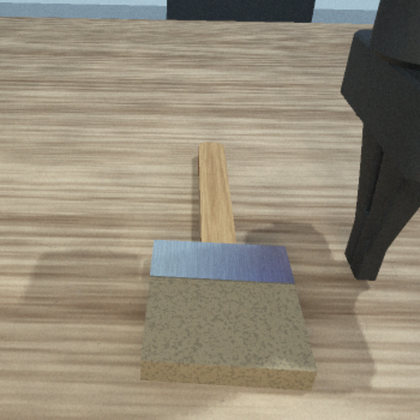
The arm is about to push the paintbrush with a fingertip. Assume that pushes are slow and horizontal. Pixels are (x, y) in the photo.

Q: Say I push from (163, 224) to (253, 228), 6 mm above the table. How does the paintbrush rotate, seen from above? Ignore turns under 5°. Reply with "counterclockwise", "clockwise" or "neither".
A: clockwise
